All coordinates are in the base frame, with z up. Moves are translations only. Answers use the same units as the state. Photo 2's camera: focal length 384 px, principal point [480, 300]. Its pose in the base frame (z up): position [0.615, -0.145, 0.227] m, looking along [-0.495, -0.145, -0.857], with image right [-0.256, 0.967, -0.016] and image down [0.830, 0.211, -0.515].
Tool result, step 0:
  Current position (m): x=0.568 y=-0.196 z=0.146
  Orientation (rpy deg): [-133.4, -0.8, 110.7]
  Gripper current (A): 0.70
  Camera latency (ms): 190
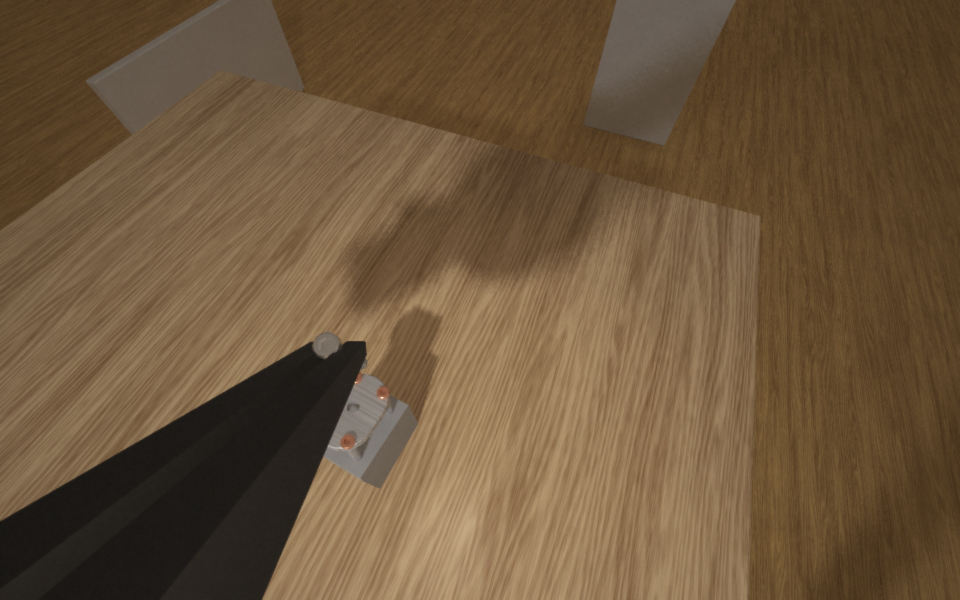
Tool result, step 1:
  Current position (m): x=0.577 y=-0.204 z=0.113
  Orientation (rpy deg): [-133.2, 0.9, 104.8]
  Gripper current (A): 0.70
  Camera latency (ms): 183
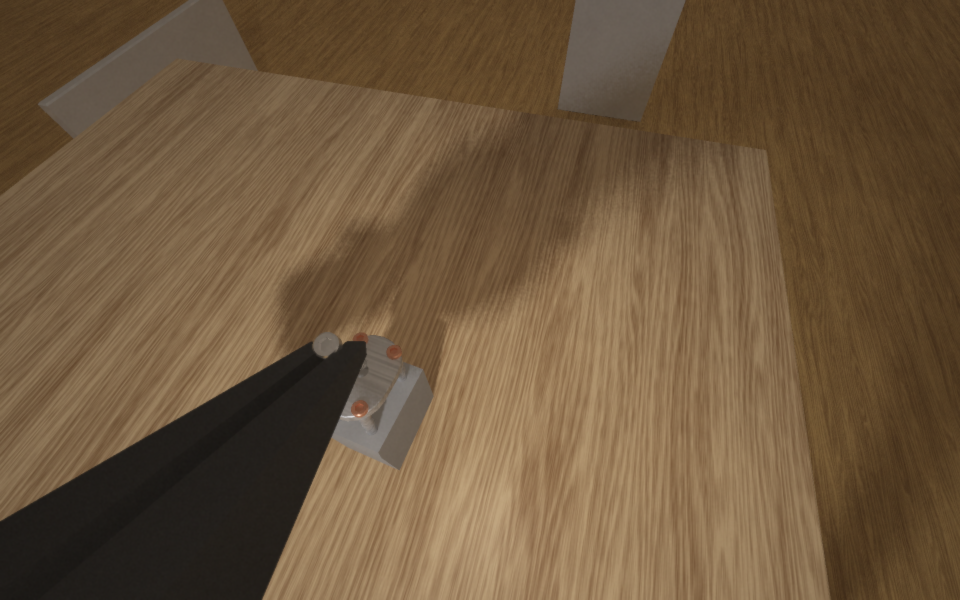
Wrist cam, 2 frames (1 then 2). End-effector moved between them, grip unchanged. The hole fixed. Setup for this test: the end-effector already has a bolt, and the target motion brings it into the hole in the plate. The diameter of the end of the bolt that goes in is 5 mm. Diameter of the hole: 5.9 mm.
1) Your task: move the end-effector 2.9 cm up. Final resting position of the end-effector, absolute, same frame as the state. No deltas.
x=0.577 y=-0.204 z=0.142
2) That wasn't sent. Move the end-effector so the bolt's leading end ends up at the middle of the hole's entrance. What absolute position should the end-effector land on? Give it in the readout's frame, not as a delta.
x=0.577 y=-0.208 z=0.102
